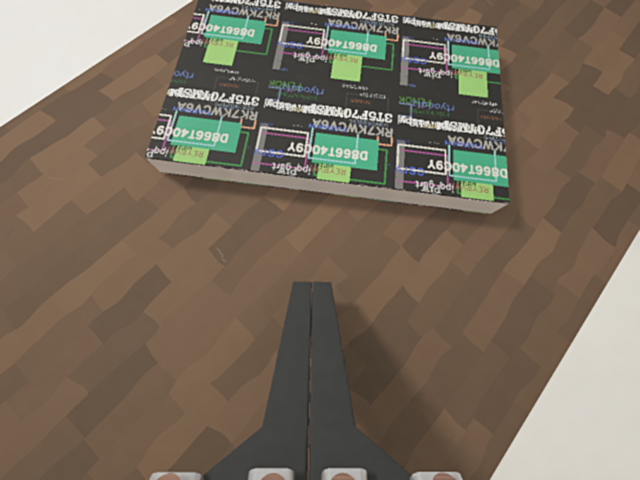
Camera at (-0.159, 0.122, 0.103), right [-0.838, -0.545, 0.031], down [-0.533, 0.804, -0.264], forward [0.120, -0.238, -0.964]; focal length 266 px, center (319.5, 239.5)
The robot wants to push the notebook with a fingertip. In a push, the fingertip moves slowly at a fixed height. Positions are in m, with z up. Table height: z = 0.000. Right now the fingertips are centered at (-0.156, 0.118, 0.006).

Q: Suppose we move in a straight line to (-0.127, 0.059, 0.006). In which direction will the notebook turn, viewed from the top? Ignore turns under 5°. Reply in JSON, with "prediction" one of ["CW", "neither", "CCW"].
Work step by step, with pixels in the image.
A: The push goes from (311, 298) to (331, 139).
In the image, it goes mostly up.
The center of mass is at (337, 96).
The push's line passes through the center of mass.
Pushing up, through the center of mass, slides it with almost no turn.
Answer: {"prediction": "neither"}

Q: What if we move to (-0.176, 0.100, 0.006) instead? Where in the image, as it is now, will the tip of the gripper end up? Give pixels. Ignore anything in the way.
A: (384, 287)

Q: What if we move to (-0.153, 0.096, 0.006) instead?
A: (337, 243)

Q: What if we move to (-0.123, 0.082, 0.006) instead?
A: (292, 176)
